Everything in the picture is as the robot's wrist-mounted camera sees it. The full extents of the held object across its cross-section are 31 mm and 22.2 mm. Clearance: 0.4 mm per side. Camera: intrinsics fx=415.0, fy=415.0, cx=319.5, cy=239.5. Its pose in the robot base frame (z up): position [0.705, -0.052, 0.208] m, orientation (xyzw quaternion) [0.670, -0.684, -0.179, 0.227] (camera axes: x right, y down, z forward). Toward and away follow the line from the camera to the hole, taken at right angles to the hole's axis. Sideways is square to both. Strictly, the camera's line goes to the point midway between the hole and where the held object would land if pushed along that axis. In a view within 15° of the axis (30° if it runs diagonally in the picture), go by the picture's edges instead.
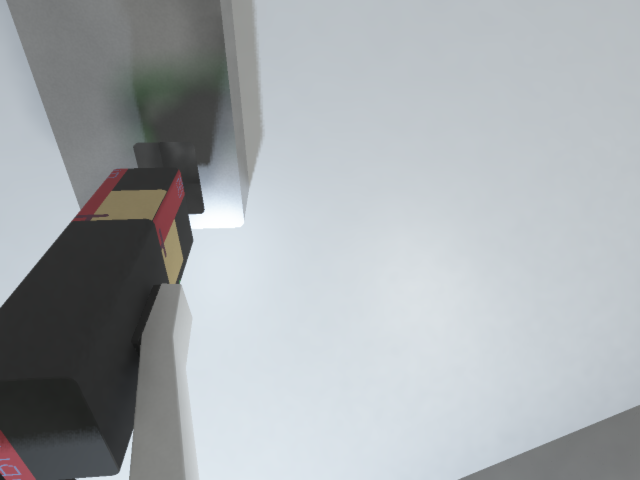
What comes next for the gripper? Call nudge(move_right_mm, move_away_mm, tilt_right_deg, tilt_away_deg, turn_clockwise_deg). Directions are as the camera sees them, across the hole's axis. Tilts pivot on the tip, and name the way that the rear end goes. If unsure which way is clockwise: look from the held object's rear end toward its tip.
nudge(0.1, 0.3, 0, 0, 0)

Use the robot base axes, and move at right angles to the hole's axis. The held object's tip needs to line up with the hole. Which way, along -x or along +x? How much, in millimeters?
-x, 0.3 mm

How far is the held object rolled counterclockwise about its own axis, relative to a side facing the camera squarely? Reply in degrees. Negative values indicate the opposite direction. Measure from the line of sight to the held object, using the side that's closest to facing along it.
33

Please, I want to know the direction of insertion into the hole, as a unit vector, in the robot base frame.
[0.00, 0.00, -1.00]

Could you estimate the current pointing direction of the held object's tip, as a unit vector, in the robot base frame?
[0.00, 0.01, -1.00]

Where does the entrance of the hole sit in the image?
(170, 180)

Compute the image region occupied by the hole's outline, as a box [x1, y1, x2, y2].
[131, 141, 205, 215]

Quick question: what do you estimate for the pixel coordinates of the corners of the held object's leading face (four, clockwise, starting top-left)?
(110, 168), (179, 166), (194, 244), (133, 246)

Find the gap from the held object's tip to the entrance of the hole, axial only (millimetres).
23.8 mm

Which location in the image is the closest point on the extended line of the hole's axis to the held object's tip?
(155, 209)

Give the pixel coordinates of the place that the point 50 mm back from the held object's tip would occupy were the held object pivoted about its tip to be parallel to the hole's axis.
(103, 305)
